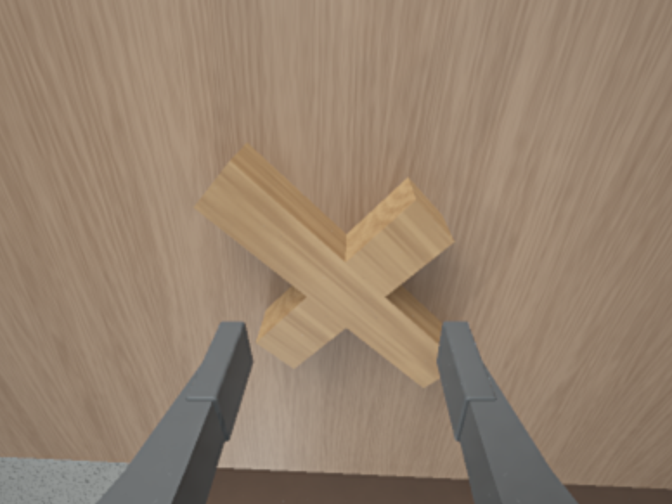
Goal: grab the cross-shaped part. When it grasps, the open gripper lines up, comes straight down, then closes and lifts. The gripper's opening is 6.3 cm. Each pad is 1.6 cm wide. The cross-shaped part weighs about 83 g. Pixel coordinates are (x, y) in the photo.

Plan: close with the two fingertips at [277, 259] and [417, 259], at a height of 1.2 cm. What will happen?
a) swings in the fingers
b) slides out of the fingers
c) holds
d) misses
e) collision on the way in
e
